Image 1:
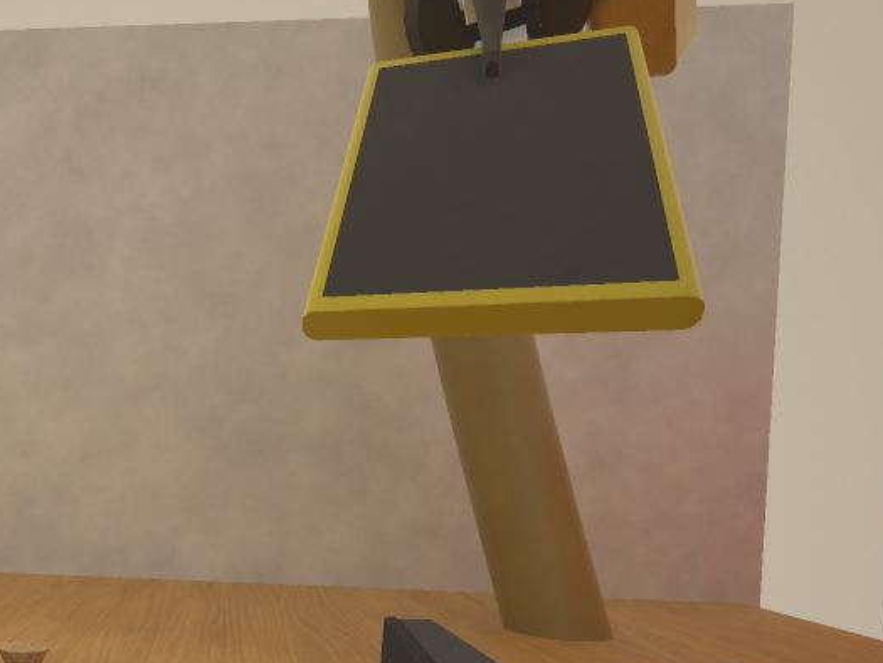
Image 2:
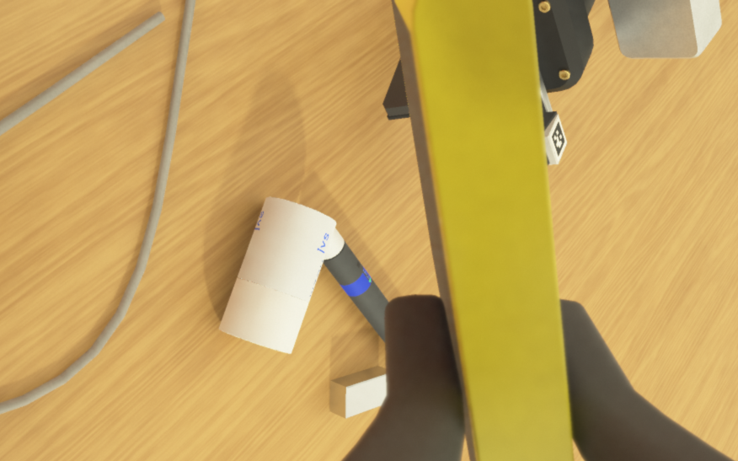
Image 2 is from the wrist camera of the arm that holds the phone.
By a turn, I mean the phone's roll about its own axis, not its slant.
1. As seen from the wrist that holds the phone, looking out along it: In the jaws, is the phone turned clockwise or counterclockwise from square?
Counterclockwise
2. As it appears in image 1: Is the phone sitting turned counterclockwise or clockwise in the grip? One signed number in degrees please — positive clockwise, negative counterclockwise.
+12
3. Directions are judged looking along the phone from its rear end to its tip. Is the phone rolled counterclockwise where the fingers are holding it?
Yes
